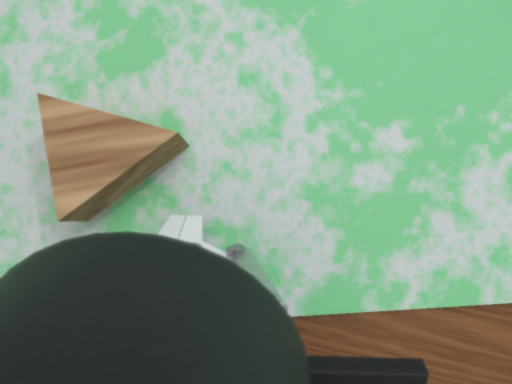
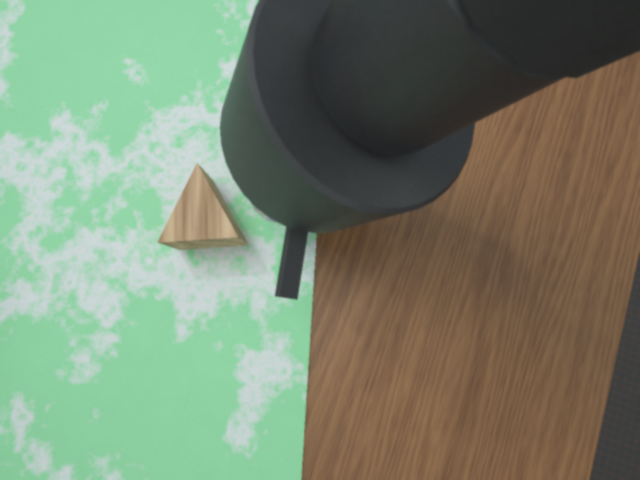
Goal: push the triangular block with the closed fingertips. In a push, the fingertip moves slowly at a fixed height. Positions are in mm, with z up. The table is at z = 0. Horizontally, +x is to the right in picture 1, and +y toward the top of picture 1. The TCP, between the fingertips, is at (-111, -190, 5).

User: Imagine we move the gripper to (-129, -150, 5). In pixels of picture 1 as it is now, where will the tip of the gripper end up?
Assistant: (140, 132)

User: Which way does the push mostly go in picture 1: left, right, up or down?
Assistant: up

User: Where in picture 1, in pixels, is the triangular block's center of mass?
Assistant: (104, 154)

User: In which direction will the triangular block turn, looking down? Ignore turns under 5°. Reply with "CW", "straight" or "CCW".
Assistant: CCW

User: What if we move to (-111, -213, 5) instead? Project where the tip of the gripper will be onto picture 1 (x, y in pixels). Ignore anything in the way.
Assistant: (186, 302)
